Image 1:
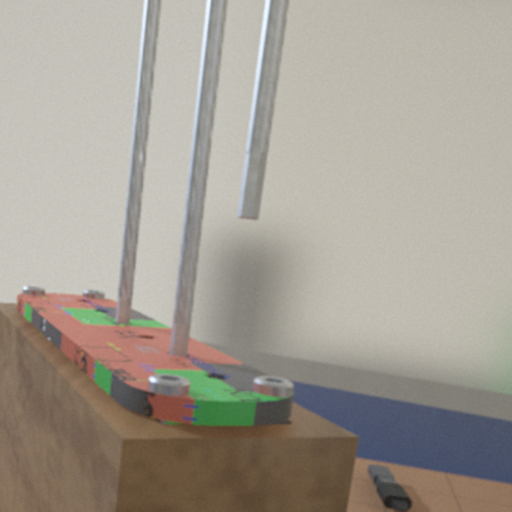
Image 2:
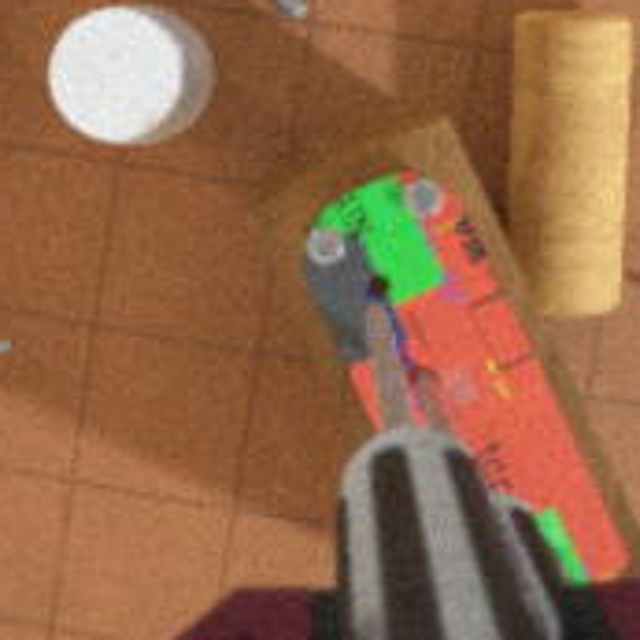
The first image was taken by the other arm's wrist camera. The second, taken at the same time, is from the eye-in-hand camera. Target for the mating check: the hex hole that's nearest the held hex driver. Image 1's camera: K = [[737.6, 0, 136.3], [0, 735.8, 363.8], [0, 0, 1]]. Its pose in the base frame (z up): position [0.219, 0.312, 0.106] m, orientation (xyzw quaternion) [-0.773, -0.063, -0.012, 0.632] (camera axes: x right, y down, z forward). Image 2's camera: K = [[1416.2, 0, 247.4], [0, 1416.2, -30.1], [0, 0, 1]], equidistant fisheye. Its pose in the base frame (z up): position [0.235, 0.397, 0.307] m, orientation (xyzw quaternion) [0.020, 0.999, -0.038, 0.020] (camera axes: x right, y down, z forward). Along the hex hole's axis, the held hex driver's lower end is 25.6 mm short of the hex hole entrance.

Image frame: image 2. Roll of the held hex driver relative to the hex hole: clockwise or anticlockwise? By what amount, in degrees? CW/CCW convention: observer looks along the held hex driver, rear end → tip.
Hard to tell from this view: somewhere between 34° clockwise and 8° anticlockwise. A closer look or another angle would help.
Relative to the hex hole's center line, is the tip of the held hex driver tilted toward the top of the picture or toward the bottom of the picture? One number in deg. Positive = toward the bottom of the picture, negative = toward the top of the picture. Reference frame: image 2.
-1
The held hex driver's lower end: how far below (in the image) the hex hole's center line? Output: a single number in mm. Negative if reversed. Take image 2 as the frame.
+0.1
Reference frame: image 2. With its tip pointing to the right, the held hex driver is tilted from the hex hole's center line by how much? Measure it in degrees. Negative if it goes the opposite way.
+1
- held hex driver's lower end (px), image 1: [247, 218]
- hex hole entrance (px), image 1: [217, 376]
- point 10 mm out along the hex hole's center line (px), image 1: [224, 316]
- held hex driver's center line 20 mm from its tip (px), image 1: [266, 85]
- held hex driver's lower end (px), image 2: [375, 312]
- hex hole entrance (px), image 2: [378, 285]
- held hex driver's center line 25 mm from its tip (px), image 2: [382, 347]
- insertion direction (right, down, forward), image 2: [0.04, 0.08, 1.00]
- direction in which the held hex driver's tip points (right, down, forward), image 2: [0.05, 0.07, 1.00]
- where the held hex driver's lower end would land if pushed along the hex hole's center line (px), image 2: [367, 286]
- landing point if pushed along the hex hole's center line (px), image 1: [227, 377]
